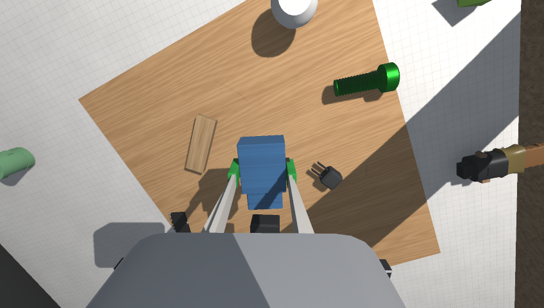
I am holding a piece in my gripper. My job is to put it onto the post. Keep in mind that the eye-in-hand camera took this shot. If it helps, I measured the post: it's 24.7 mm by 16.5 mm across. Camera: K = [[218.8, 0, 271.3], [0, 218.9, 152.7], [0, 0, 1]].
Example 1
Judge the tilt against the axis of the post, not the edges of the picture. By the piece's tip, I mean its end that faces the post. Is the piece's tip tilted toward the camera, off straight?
Yes.
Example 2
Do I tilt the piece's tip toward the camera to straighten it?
No.
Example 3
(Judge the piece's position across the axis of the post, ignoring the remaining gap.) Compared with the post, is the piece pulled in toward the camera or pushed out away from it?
Pushed out
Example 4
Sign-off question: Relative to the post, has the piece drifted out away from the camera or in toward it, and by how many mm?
Out away from the camera, 7 mm
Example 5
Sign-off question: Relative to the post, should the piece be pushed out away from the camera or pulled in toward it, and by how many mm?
In toward the camera, 7 mm
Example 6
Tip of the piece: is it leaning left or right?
Right.
